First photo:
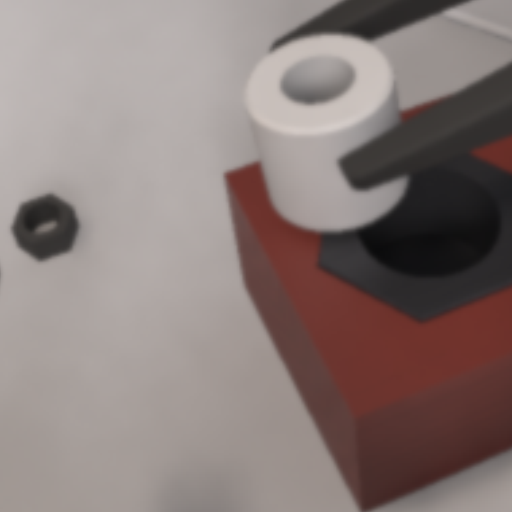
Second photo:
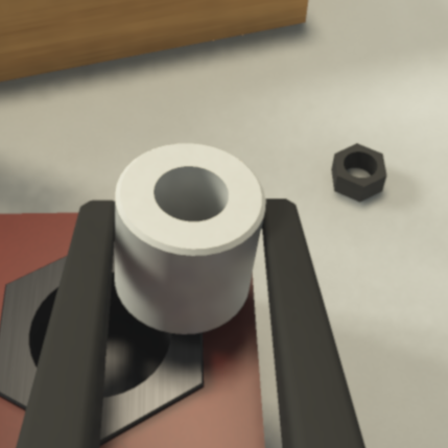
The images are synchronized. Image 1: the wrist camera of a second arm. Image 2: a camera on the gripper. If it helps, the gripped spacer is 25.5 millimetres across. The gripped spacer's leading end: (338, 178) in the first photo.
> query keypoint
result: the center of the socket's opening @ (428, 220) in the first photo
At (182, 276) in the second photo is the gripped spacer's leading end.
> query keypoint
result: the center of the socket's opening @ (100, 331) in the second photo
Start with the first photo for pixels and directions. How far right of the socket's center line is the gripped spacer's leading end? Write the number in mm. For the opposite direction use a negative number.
-15.8
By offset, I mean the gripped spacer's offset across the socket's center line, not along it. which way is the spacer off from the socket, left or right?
left
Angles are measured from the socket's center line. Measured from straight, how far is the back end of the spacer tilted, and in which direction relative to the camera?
2°, away from the camera
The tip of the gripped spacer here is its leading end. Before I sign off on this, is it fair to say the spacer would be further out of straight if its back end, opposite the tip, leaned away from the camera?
Yes
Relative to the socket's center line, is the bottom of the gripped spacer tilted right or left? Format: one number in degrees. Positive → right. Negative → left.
6
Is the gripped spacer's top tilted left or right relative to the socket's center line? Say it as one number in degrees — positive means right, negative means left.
-6
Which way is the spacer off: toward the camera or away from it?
Away from the camera, 9.3 mm.
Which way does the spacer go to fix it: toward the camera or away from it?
Toward the camera, 9.3 mm.
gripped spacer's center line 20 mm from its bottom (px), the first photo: (320, 94)
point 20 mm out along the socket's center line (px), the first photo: (429, 139)
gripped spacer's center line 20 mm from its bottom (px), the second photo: (189, 206)
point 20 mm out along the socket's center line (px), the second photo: (89, 272)
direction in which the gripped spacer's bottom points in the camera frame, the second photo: [-0.10, 0.67, 0.73]
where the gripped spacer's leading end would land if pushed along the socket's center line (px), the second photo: (182, 280)
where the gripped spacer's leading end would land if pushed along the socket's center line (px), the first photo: (338, 184)
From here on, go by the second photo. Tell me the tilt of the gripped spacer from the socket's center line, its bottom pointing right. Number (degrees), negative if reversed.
-5
